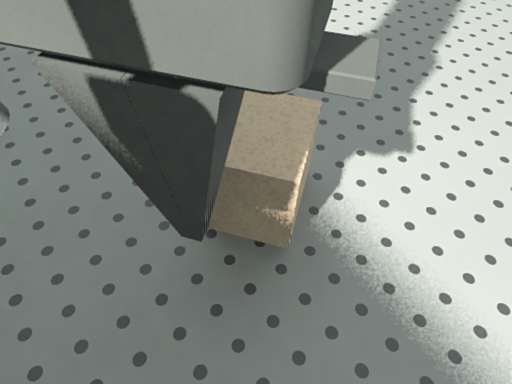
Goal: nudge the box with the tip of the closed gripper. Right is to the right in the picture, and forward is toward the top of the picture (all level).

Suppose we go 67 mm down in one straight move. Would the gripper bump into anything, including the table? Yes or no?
Yes
